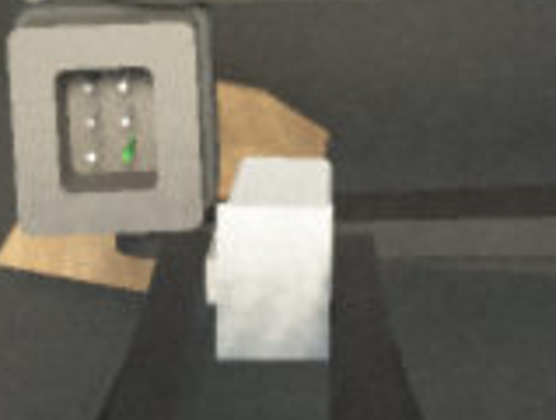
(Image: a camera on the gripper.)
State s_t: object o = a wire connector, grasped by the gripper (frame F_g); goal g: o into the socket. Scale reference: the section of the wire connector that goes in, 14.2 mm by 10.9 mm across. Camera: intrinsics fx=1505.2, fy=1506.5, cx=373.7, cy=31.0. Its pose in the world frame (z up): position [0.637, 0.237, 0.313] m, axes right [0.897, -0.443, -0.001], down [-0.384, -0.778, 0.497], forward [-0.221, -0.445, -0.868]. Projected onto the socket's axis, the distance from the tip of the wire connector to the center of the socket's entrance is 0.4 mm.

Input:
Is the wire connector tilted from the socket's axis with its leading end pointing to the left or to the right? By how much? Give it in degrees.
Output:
Right, 3.0 degrees

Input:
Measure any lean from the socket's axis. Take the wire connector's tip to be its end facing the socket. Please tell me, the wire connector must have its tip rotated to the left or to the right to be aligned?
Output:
To the left.

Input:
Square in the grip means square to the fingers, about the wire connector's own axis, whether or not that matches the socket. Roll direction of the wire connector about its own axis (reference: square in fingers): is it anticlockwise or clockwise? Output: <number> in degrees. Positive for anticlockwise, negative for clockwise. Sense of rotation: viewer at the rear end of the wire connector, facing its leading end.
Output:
0.1

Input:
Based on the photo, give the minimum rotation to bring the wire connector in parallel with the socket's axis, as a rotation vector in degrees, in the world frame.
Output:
[1, 2, -1]

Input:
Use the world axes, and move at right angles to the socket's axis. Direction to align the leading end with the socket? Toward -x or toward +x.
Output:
-x

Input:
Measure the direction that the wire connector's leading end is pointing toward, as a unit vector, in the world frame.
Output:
[-0.19, -0.34, -0.92]

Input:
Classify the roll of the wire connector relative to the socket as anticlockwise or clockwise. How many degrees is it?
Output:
Clockwise, 3.0 degrees

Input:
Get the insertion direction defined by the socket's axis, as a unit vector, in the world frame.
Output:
[-0.24, -0.32, -0.92]

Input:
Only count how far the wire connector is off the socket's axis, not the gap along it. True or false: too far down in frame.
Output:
True
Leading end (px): (284, 215)
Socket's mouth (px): (106, 130)
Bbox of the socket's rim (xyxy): [53, 66, 158, 194]
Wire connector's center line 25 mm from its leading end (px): (275, 274)
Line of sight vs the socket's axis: 12.0 degrees
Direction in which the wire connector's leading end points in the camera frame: [-0.02, -0.12, 0.99]
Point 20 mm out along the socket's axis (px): (86, 165)
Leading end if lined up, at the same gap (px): (106, 131)
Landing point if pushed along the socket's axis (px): (284, 215)
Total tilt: 3.0 degrees
